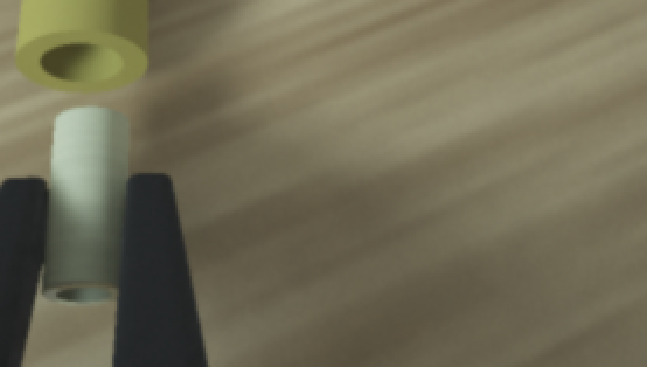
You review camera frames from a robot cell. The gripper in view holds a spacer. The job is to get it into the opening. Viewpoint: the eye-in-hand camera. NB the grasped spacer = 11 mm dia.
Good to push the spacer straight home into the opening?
Not yet. Shift the spacer 2.1 mm left and 1.4 mm to the far side. Then slide it straight in.

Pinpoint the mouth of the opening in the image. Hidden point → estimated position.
(81, 63)

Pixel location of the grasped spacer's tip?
(92, 122)

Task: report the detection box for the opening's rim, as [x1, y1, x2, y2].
[40, 43, 123, 82]

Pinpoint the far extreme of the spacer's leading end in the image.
(91, 137)

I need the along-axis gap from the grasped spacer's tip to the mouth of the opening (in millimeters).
10.1

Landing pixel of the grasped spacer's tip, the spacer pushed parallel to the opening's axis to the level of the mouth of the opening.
(95, 59)

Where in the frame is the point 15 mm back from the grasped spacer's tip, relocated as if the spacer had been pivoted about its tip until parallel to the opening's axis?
(86, 229)
